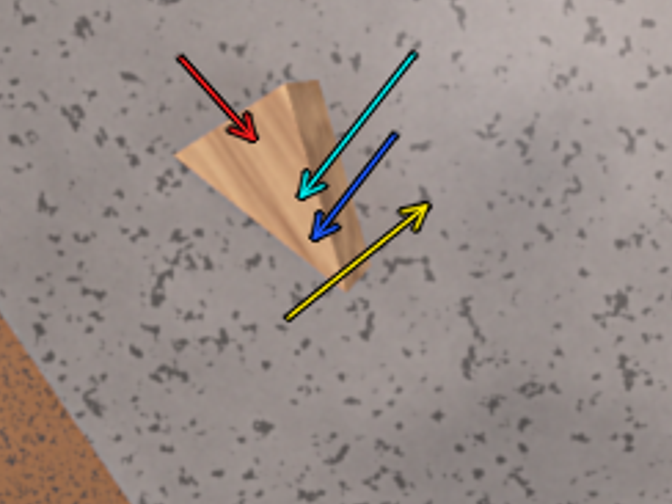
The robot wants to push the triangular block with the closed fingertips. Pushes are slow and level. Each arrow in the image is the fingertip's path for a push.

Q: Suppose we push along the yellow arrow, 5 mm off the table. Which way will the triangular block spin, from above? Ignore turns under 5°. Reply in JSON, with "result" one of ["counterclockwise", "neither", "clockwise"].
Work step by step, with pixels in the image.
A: The push goes from (288, 317) to (425, 206).
In the image, it goes mostly right.
The center of mass is at (288, 171). Projected to the push's height, it's at (300, 166).
The push's line passes below the center of mass.
Pushing right, below the center of mass, turns it counterclockwise.
Answer: {"result": "counterclockwise"}
